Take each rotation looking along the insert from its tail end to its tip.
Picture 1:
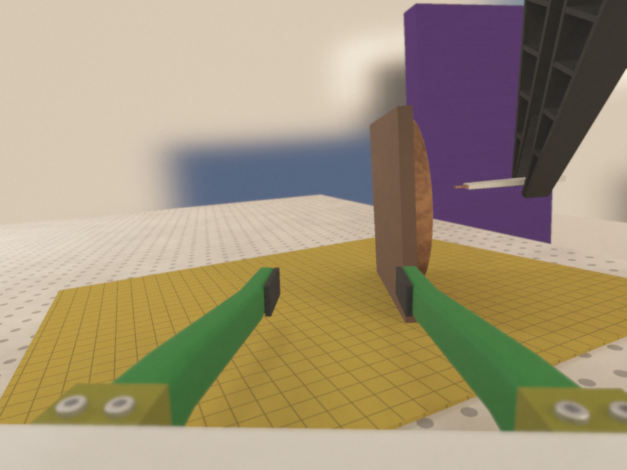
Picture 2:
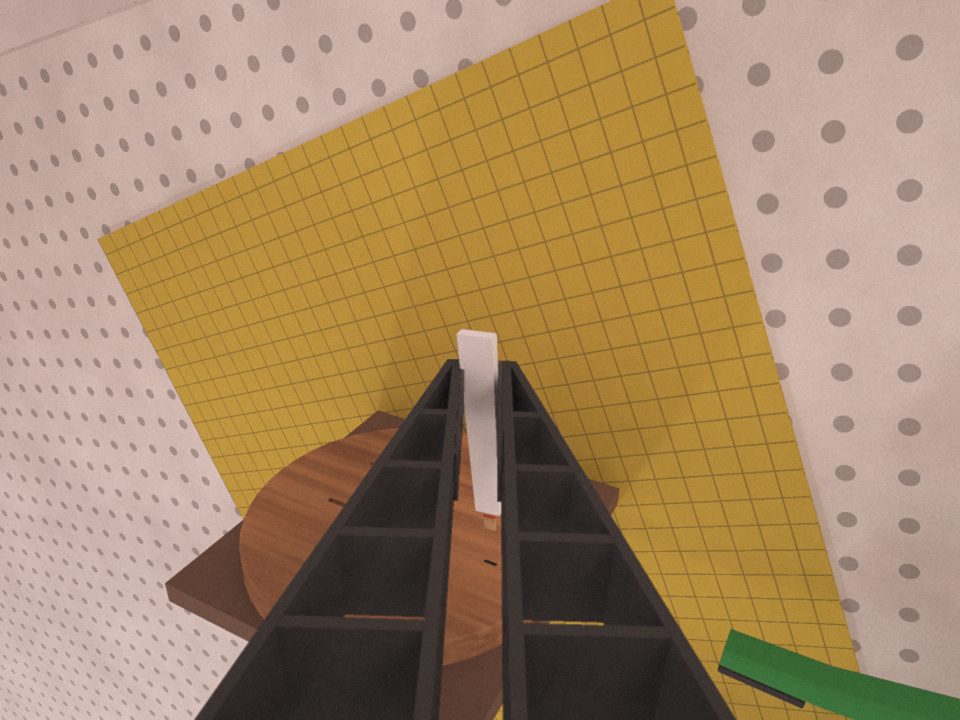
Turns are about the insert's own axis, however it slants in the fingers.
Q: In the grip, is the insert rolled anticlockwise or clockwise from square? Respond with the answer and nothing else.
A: clockwise
